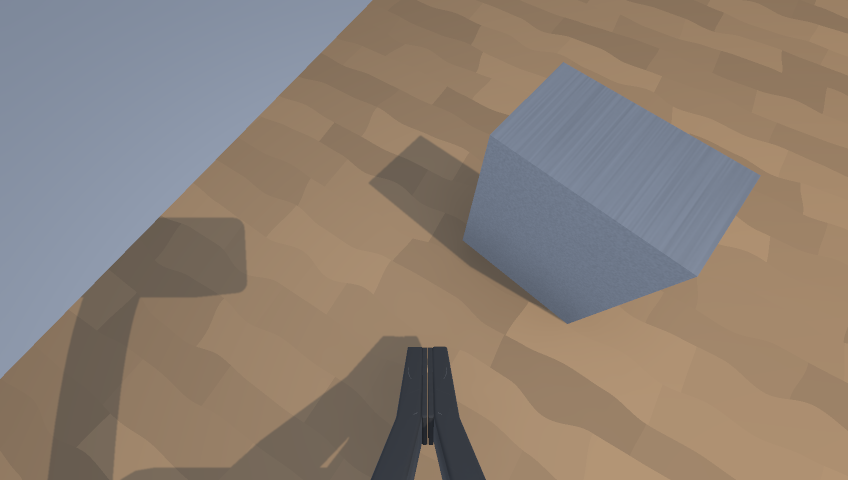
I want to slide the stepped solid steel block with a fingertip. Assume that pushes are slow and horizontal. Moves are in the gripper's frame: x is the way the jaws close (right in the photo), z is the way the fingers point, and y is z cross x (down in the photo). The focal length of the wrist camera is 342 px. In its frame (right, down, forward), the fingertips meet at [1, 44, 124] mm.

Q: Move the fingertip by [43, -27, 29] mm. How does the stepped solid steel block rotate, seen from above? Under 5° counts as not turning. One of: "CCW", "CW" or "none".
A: none

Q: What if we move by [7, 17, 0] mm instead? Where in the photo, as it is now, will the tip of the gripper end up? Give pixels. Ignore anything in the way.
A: [445, 394]

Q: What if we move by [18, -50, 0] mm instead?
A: [485, 234]

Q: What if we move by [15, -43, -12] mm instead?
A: [481, 277]

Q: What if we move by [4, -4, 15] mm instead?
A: [437, 323]
